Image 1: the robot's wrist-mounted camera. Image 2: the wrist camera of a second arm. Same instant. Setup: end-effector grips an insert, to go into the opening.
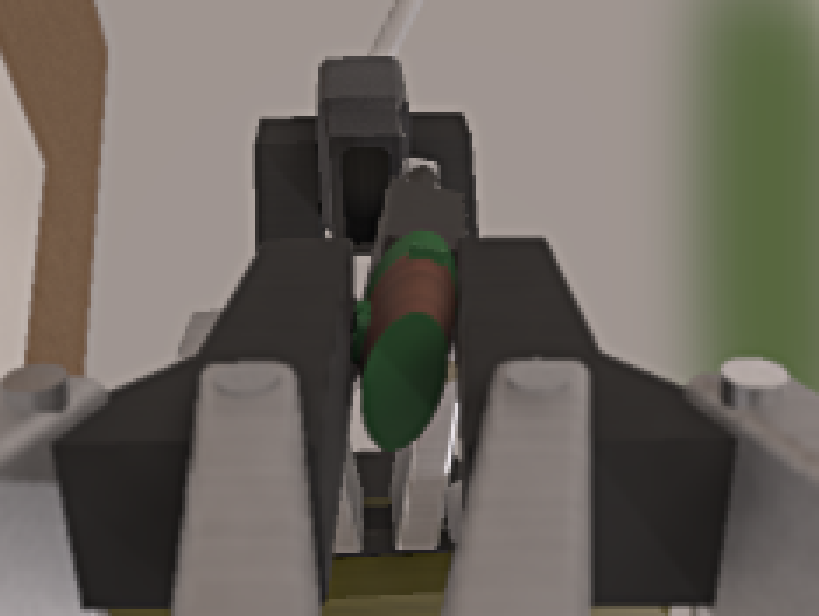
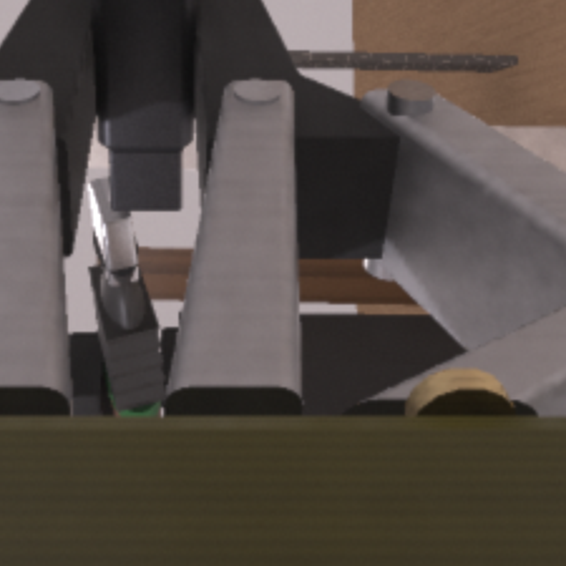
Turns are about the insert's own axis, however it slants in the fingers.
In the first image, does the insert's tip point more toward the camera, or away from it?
away

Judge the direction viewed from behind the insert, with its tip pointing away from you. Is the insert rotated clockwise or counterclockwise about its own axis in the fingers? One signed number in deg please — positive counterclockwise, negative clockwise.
-14

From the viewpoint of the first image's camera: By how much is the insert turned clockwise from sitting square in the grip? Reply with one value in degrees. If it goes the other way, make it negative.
+14
